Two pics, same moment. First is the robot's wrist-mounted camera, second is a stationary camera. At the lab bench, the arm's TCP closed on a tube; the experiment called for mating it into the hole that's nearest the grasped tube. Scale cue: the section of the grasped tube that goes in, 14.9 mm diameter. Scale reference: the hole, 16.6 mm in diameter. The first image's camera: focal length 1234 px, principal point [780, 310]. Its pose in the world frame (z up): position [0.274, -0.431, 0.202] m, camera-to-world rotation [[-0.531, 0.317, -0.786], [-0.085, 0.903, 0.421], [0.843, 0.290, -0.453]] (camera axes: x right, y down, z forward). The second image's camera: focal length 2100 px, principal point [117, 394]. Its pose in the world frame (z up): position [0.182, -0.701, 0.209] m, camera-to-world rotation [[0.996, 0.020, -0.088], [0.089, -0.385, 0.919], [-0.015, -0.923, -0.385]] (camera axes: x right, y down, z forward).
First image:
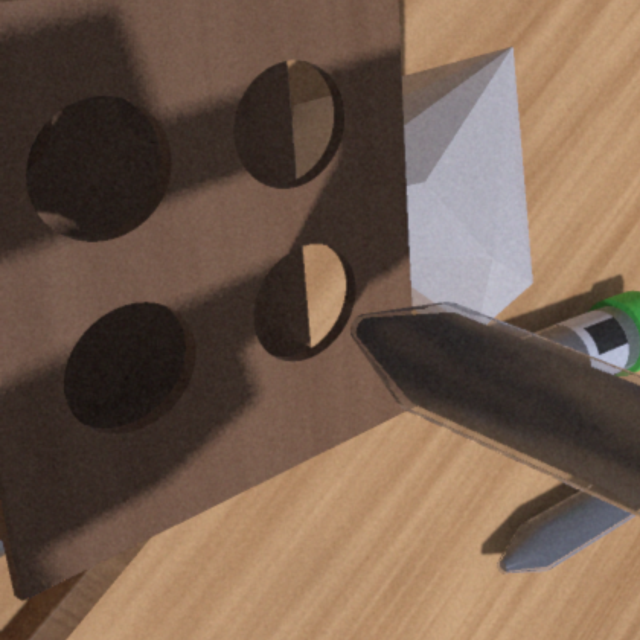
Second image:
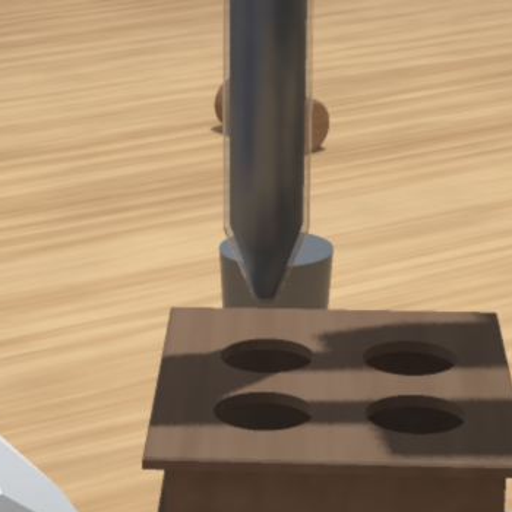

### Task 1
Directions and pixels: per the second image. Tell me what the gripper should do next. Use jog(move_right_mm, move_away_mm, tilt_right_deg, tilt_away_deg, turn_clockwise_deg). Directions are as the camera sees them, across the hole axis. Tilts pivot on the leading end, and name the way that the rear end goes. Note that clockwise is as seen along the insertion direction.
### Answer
jog(0.5, -0.4, 0, 0, 0)
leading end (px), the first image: [361, 327]
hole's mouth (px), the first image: [306, 303]
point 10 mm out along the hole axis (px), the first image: [357, 325]
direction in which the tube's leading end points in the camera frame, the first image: [-0.84, -0.29, 0.45]
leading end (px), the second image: [265, 300]
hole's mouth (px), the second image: [267, 355]
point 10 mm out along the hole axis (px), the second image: [268, 302]
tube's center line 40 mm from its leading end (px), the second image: [267, 75]
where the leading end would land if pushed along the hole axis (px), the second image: [264, 354]
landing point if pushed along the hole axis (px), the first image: [309, 305]
